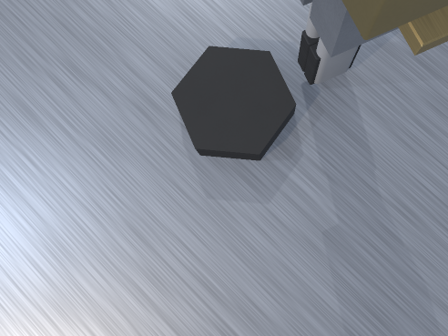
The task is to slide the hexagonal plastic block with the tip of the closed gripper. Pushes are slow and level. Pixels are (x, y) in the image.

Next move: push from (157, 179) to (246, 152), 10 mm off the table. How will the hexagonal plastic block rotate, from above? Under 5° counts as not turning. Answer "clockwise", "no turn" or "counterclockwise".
counterclockwise
